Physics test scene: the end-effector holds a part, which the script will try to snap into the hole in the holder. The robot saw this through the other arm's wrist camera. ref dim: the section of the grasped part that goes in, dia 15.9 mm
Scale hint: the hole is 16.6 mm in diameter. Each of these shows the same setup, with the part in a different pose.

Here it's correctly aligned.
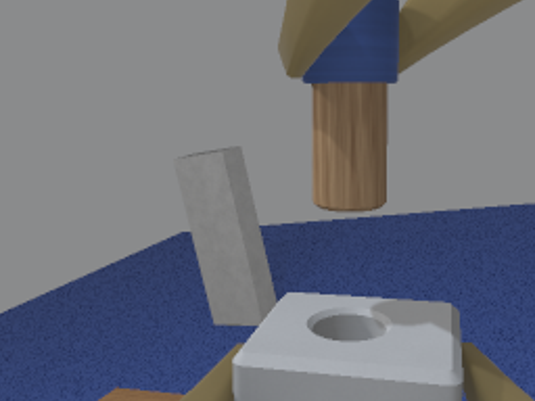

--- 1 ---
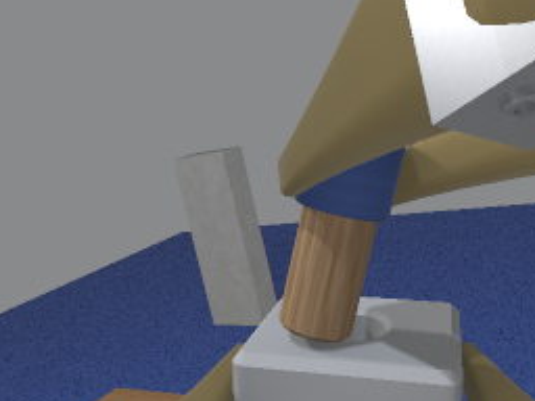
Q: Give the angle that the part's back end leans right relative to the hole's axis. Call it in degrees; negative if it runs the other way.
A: 13
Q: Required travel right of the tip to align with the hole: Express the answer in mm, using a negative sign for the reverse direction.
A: 7.6
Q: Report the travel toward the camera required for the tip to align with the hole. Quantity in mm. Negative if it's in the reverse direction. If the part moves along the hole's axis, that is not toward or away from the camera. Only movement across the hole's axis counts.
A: -7.0
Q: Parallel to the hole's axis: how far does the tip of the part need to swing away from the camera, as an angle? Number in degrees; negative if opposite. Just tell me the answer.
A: 4
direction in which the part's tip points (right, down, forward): [-0.22, 0.97, 0.10]

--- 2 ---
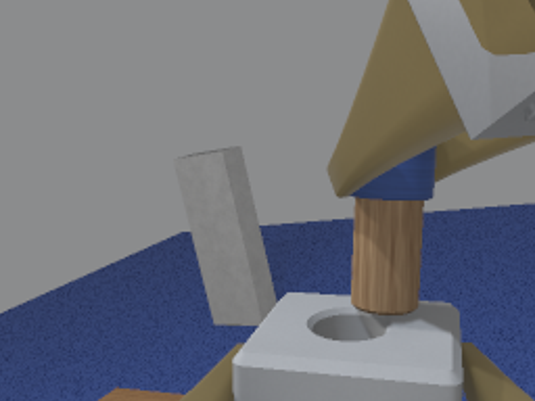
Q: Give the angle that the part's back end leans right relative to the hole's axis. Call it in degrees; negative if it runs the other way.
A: 2
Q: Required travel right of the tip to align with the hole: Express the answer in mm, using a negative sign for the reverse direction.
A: -8.0
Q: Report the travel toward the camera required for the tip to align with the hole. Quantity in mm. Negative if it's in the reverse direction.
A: 7.0
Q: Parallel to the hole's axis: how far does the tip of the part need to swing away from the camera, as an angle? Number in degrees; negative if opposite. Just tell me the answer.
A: 6
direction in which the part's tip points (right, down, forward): [-0.04, 1.00, 0.07]

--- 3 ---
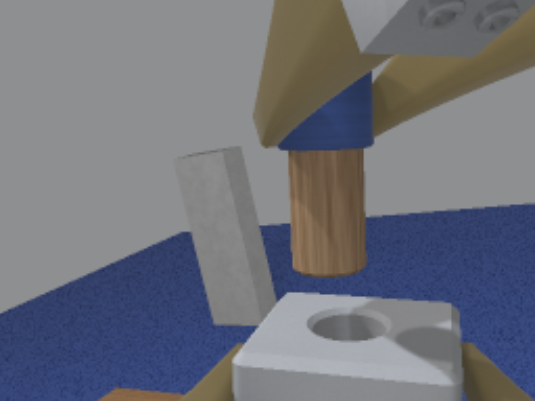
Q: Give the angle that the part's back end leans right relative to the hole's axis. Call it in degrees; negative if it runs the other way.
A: -2
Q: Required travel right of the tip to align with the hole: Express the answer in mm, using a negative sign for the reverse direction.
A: 4.3
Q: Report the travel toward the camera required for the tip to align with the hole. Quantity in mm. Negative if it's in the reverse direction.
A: -3.1
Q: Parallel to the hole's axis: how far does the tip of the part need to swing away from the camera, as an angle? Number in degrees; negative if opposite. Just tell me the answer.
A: 3
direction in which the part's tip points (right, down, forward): [0.03, 0.99, 0.12]
